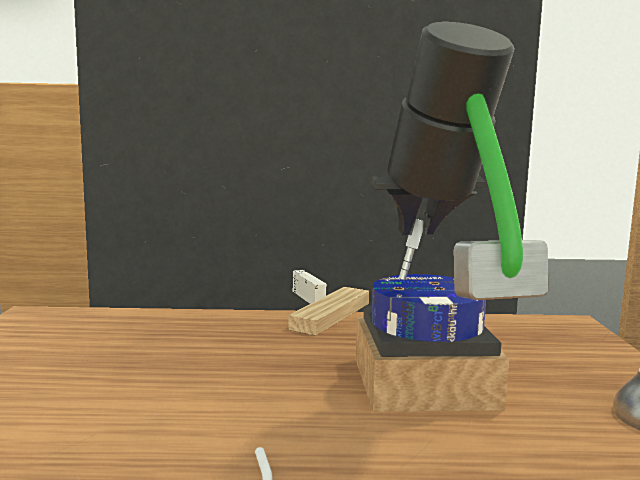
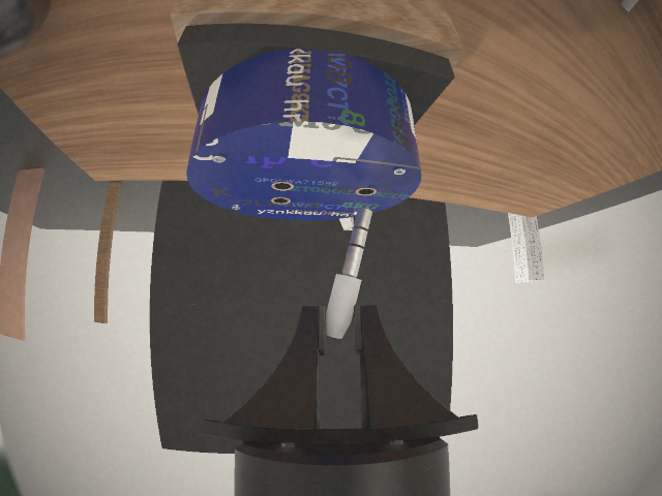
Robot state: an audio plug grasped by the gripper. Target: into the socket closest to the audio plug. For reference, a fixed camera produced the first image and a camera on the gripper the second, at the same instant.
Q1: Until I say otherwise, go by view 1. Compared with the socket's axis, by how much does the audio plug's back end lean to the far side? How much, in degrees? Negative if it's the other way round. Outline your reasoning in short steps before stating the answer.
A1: If it were straight, the audio plug would be seen about 75° from end-on
It's seen about 82° from end-on
Its back end leans 82 - 75 = 7° to the far side, so its tip points to the near side
So: +7
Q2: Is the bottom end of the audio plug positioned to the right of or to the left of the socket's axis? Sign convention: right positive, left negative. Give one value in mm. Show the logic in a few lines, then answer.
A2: Tip at (402, 279), socket at (398, 288)
Gap along the axis ≈ 9.2 mm
Pushed straight in, it lands at (401, 289)
Its miss has a component of 2.8 px right
Scale that way ≈ 1.14 px/mm
Offset = 2.8 / 1.14 = 2.5 mm
So: +2.5
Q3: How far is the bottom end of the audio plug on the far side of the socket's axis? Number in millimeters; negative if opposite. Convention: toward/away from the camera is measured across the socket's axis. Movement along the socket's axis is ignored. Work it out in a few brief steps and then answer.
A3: View 1: tip at (402, 279), socket at (398, 288)
View 2: tip at (365, 208), socket at (366, 191)
Let g be the gap along the axis, d the offset away from view 1's camera, and s the offset to the right in view 1
s ≈ 2.5 mm
In view 1 it looks 8.1 mm out along the axis: 0.96 g + 0.27 d = 8.1
In view 2 it looks -0.6 mm across the axis (right is positive): -0.52 d - 0.85 s = -0.6
Solving: g = 9.3 mm, d = -2.9 mm
So: -2.9
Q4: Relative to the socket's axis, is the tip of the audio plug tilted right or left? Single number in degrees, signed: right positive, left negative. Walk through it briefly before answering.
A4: Tip at (402, 279)
50 mm back along its center line: (417, 225)
If it were straight, that would be at (404, 223)
The difference has a component of 13.4 px right
At about 1.16 px/mm, that's 13.4 / 1.16 = 11.6 mm
Its back end leans asin(11.6 / 50) = 13° that way, so its tip points left
So: -13
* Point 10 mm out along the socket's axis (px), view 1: (399, 277)
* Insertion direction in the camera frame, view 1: [-0.02, 0.98, 0.19]
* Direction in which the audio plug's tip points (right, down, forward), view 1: [-0.26, 0.96, 0.10]
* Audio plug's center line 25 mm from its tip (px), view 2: (351, 265)
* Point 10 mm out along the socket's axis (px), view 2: (367, 212)
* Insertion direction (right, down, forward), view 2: [-0.01, -0.98, 0.18]
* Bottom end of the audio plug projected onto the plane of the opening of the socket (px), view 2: (364, 188)
